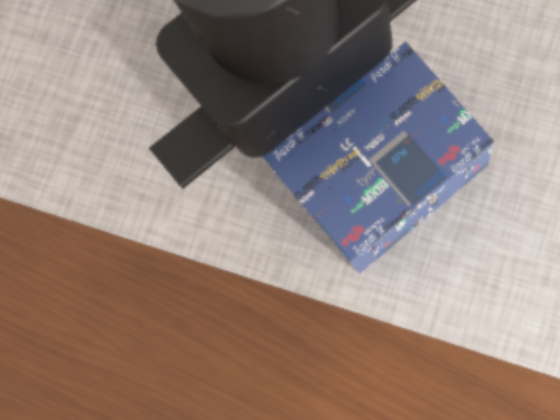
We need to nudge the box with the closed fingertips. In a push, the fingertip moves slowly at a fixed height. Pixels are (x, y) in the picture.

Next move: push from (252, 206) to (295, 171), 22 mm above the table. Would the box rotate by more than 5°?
Yes.
